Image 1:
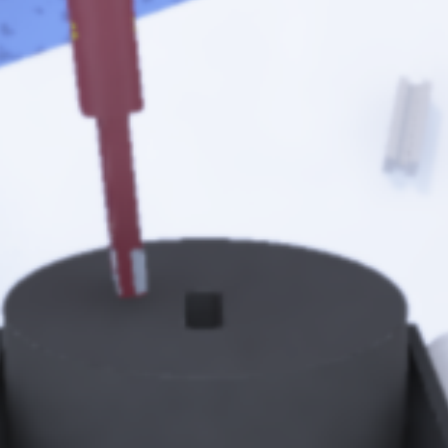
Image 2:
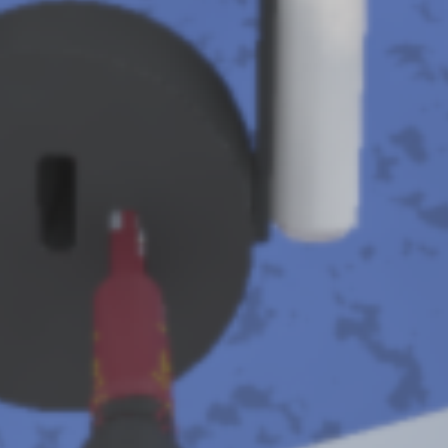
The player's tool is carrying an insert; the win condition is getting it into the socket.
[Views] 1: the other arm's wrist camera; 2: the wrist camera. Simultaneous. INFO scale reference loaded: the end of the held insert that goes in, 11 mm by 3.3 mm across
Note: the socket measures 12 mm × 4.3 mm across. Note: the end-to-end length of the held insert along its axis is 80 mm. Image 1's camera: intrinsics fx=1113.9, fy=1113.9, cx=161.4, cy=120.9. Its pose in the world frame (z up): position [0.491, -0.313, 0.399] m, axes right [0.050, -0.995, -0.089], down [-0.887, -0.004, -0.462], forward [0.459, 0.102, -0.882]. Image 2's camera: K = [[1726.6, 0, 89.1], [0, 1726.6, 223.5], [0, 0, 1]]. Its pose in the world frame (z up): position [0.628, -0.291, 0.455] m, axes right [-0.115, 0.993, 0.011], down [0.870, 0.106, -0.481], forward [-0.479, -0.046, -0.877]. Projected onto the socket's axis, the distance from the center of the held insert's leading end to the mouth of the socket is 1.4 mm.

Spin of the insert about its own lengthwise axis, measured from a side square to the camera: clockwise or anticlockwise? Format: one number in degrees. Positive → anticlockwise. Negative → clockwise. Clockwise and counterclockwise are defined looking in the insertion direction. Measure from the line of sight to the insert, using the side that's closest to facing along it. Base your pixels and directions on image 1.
+4

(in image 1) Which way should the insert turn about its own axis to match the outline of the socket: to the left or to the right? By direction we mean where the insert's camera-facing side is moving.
Left

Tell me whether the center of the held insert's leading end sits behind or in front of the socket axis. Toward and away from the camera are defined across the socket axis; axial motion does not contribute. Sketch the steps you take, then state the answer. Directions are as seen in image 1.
Image 1: tip at (129, 281), socket at (203, 308)
Image 2: tip at (129, 252), socket at (57, 203)
Let g be the gap along the axis, d the offset away from image 1's camera, and s the offset to the right in image 1
s ≈ -8.4 mm
In image 1 it looks 3.1 mm out along the axis: 0.94 g + 0.35 d + 0.01 s = 3.1
In image 2 it looks 3.3 mm out along the axis: 0.39 g + 0.89 d + 0.25 s = 3.3
Solving: g = 1.3 mm, d = 5.5 mm
Answer: Behind

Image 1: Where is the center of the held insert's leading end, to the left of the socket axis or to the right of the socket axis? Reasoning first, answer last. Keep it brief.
Tip at (129, 281), socket at (203, 308)
Gap along the axis ≈ 1.4 mm
Pushed straight in, it lands at (129, 292)
Its miss has a component of 73.7 px to the left
Scale that way ≈ 8.73 px/mm
Offset = 73.7 / 8.73 = 8.4 mm
Answer: Left
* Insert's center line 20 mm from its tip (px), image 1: (111, 114)
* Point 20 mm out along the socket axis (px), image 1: (201, 133)
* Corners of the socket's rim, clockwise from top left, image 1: (183, 290), (220, 290), (224, 327), (184, 328)
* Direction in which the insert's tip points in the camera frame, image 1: [0.09, 0.98, 0.19]
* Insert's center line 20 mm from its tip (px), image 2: (132, 327)
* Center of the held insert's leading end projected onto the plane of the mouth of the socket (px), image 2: (130, 248)

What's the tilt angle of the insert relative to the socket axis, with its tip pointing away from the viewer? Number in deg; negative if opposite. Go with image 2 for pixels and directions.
+1
